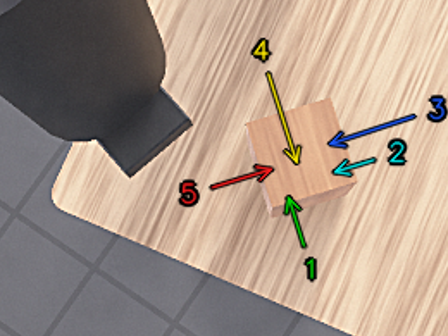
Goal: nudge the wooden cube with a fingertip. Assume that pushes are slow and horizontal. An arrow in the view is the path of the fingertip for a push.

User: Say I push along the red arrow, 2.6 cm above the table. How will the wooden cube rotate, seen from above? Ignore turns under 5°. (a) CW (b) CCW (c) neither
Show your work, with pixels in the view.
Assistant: The push goes from [212, 187] to [271, 169].
In the view, it goes mostly right.
The center of mass is at [298, 161].
The push's line passes through the center of mass.
Pushing right, through the center of mass, slides it with almost no turn.
Answer: c
